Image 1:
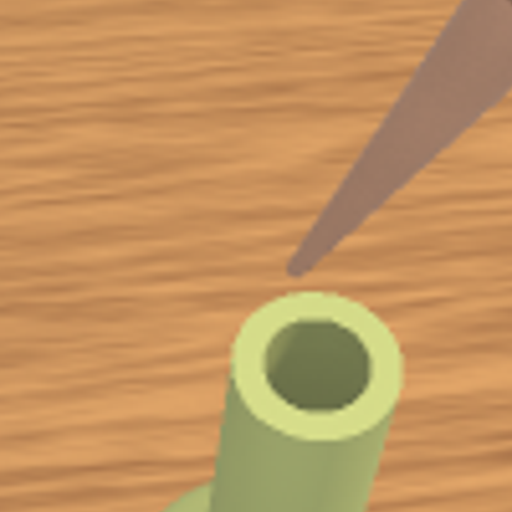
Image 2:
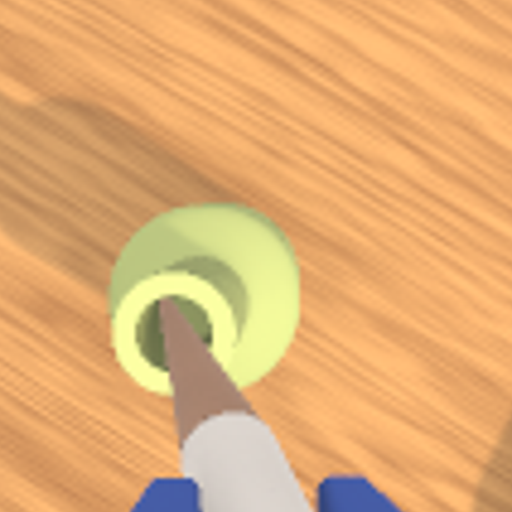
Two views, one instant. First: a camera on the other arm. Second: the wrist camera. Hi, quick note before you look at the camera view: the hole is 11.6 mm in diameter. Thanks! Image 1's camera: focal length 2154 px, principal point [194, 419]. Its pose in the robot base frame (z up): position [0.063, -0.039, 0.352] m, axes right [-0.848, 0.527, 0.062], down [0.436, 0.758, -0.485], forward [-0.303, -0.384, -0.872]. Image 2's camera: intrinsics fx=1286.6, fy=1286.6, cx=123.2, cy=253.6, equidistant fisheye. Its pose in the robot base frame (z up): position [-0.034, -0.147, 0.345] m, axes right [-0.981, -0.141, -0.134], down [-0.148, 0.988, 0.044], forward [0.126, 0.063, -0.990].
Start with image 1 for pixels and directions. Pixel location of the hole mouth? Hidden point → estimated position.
[317, 365]
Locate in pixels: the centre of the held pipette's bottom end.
[294, 270]
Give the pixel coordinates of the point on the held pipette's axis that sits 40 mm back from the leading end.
[486, 48]
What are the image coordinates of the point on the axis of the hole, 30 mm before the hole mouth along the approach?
[353, 203]
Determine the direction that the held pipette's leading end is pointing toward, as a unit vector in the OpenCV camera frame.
[-0.38, 0.42, 0.82]
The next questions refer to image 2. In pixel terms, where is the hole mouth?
[174, 334]
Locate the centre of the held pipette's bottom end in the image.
[166, 303]
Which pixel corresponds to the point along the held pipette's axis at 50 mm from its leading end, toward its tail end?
[228, 454]
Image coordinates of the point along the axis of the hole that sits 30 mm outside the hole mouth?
[151, 359]
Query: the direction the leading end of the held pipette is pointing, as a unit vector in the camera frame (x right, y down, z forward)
[-0.10, -0.27, 0.96]
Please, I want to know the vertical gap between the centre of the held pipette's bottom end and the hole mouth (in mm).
11.8 mm
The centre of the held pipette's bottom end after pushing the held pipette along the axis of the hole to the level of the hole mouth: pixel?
[174, 297]
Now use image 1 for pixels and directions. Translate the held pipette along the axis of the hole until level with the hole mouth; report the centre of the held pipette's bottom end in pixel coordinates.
[283, 330]
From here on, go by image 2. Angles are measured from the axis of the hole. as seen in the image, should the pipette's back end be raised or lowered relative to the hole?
it should be raised.
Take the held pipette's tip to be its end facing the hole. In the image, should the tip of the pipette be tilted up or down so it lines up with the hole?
down
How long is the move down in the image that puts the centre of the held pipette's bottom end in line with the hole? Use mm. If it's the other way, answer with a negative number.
5.5
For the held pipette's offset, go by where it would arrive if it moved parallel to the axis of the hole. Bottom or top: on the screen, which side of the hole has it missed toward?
top
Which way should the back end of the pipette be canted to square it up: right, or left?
It should be canted left.
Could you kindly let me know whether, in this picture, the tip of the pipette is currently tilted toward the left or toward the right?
The tip is tilted toward the left.
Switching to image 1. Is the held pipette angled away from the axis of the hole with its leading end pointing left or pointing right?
left
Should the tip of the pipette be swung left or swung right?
It should be swung right.
